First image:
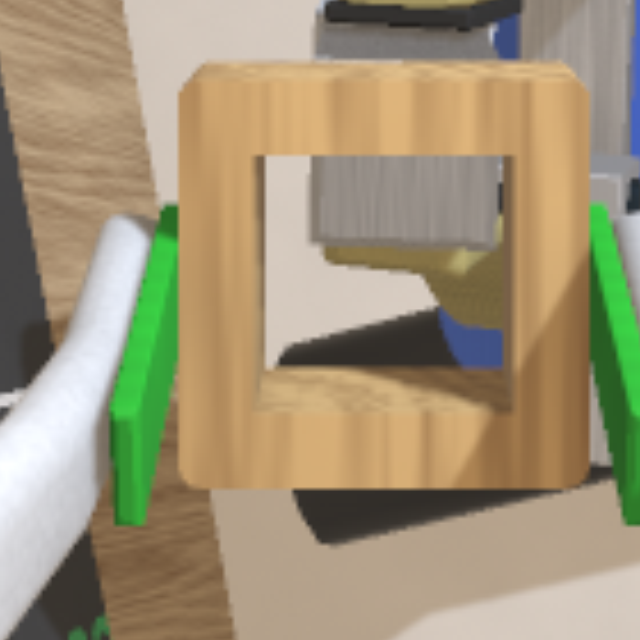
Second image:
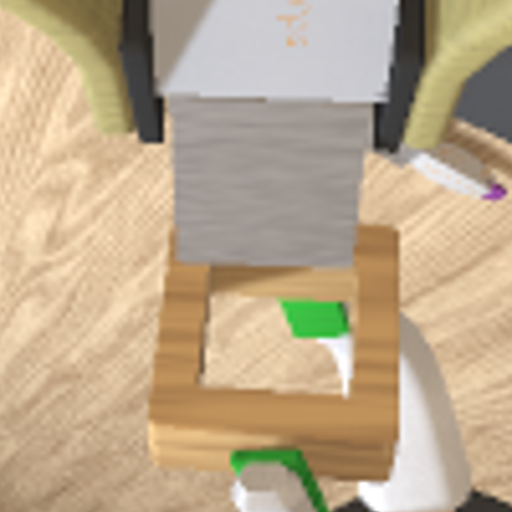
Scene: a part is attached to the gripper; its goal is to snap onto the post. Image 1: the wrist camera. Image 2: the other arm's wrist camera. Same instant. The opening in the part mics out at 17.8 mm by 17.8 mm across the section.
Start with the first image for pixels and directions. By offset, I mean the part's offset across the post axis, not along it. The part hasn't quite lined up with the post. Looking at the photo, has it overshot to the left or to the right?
It has overshot to the left.
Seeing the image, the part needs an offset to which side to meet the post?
The right
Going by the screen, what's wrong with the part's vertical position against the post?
It's low
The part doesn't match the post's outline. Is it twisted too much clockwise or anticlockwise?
anticlockwise
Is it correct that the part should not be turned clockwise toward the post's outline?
No
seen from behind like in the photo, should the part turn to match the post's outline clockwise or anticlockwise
clockwise
